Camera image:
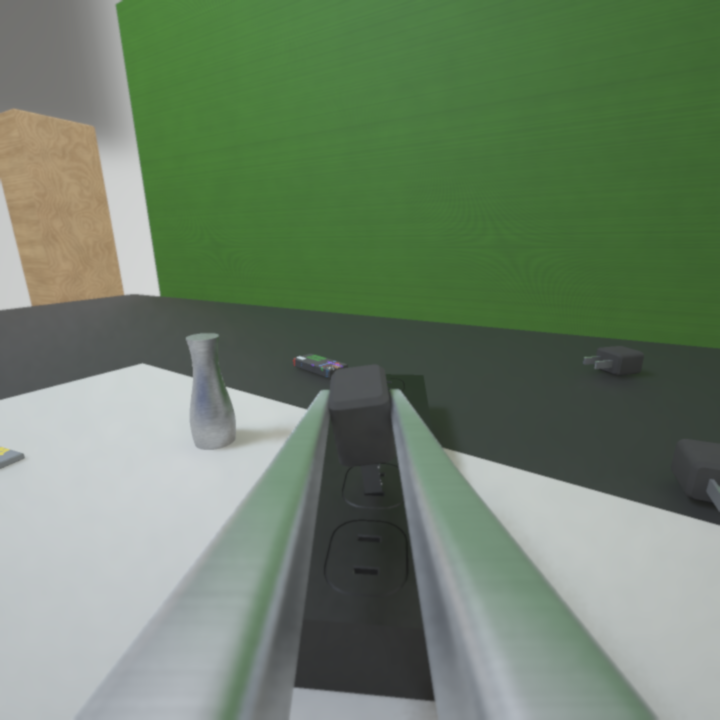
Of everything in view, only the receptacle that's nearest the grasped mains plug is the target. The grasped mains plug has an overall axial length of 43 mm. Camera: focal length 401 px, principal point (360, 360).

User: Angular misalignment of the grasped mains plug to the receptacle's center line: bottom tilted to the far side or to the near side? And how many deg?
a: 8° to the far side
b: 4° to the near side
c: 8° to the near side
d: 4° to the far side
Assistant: a
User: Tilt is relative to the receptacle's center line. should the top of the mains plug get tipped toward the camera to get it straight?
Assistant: no
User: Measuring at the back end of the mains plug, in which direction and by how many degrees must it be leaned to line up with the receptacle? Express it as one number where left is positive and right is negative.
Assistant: -7°
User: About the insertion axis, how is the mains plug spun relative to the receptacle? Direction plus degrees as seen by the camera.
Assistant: CCW 6°
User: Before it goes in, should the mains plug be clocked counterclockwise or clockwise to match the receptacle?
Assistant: clockwise
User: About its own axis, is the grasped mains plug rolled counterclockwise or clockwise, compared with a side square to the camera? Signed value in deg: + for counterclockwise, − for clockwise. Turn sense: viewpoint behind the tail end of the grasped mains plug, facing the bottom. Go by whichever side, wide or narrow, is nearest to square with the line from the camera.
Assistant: -4
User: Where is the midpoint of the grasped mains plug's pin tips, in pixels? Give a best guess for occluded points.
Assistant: (373, 479)
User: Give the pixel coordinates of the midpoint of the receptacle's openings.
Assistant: (375, 483)
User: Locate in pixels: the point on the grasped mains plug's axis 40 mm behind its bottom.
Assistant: (358, 389)
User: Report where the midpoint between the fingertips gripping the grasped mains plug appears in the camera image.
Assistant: (360, 395)
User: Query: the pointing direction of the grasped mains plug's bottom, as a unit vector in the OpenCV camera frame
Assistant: [0.14, 0.90, 0.42]
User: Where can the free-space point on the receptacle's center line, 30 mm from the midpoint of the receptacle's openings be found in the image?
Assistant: (375, 411)
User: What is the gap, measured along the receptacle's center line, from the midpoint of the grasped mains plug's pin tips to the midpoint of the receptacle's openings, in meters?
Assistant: 0.0015 m
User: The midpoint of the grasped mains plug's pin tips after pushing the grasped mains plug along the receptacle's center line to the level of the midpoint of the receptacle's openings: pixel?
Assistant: (373, 483)
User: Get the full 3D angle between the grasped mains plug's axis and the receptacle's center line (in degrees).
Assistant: 11°
